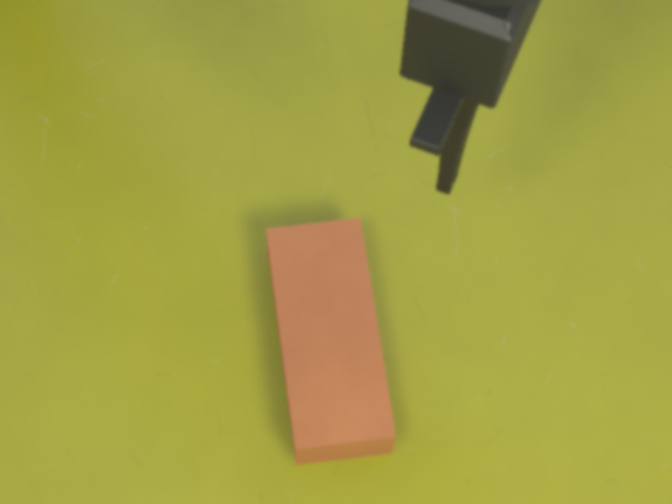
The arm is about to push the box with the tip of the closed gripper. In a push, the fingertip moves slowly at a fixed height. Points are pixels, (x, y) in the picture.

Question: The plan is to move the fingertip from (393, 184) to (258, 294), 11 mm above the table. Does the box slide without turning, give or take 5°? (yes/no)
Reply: no
